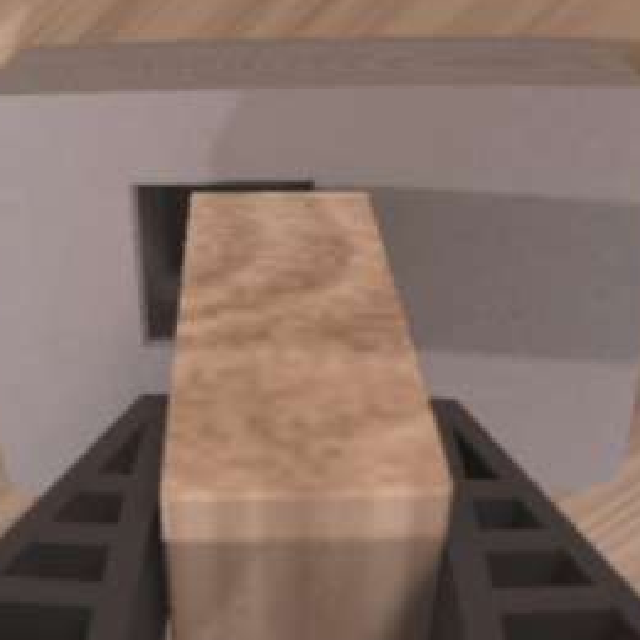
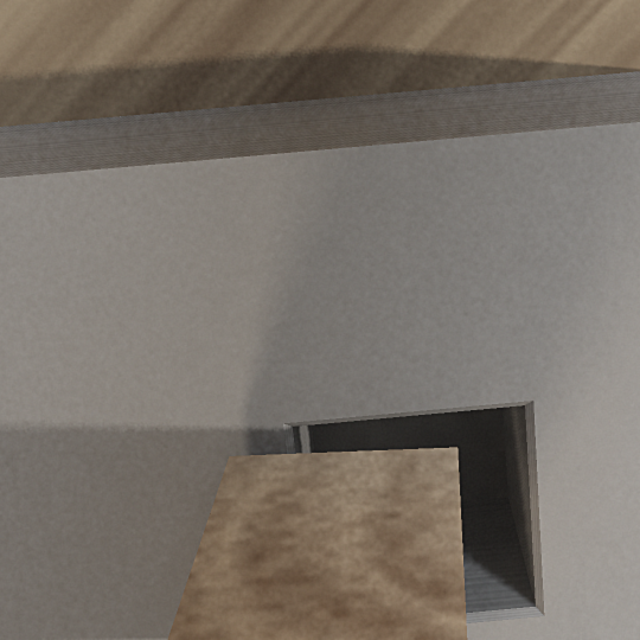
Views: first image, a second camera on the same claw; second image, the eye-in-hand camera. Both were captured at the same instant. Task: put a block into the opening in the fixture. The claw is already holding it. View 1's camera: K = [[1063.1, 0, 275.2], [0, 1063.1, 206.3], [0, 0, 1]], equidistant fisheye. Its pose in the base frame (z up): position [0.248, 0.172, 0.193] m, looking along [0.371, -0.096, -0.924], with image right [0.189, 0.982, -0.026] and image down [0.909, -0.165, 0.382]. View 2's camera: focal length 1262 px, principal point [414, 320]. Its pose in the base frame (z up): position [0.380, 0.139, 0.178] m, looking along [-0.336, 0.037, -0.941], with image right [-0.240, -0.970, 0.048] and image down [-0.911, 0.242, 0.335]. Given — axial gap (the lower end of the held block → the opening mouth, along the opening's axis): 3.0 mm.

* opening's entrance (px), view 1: [227, 266]
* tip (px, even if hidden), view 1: [278, 269]
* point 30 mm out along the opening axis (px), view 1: [210, 374]
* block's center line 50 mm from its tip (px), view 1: [295, 483]
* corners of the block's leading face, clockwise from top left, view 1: [195, 195], [362, 193], [356, 339], [199, 341]
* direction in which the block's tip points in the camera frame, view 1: [-0.03, -0.38, 0.92]
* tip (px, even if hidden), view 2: [350, 550]
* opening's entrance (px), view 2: [418, 523]
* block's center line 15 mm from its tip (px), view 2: [342, 628]
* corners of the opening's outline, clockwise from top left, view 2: [291, 429], [526, 408], [536, 610], [316, 631]
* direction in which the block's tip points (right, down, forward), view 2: [0.01, -0.34, 0.94]
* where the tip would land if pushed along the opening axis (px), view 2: [350, 536]
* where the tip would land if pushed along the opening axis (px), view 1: [279, 260]
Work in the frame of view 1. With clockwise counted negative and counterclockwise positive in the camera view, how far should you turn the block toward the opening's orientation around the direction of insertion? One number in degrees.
+1.7°
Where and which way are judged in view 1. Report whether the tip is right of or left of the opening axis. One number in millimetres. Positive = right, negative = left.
7.4
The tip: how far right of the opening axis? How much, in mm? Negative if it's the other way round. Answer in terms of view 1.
7.4
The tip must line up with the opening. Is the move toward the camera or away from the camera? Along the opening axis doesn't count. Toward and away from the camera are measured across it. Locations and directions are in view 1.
away
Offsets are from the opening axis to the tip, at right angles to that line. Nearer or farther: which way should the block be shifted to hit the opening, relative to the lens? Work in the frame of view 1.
Farther
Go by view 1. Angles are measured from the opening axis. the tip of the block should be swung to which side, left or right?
right
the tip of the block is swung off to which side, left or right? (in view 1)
left
